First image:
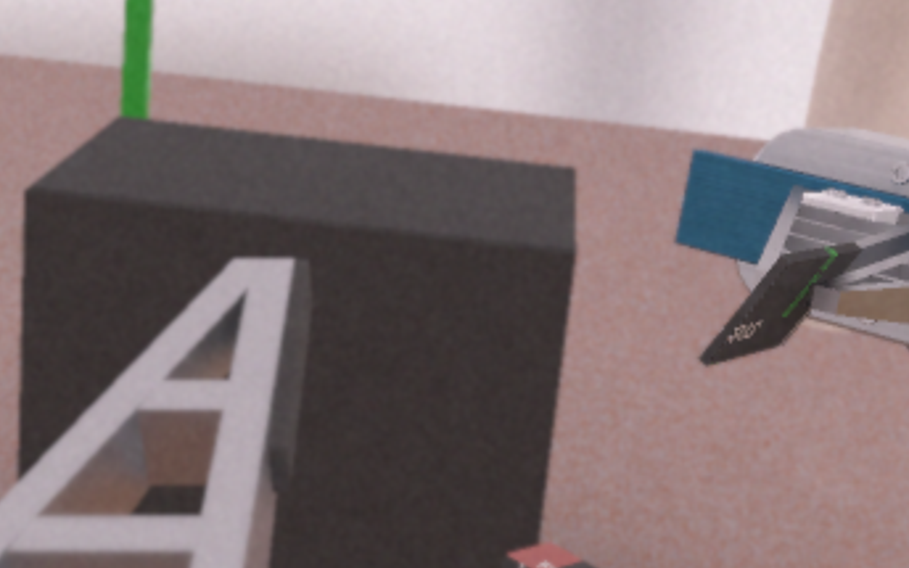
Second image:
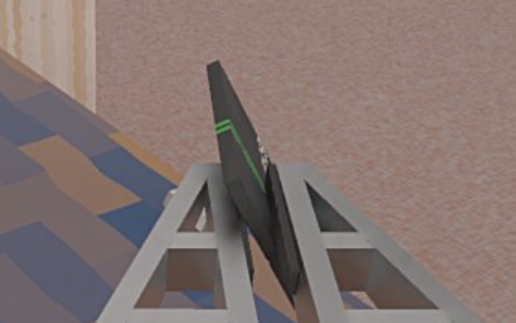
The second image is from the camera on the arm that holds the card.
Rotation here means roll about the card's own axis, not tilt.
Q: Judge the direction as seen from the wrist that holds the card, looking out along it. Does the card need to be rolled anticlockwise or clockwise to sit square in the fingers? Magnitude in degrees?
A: Clockwise, 27.7°

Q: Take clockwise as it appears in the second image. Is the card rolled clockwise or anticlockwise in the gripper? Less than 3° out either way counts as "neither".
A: Anticlockwise

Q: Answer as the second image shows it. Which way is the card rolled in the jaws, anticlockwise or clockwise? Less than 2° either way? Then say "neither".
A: Anticlockwise

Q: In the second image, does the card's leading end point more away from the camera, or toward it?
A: Away

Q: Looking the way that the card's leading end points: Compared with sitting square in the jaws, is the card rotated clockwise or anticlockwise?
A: Anticlockwise
